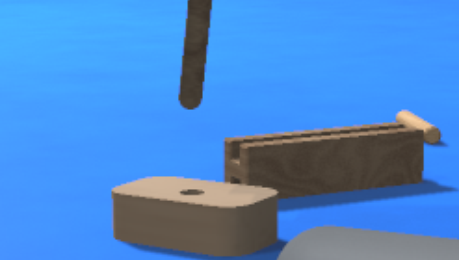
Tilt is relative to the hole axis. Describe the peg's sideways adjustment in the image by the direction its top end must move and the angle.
Left, 7°
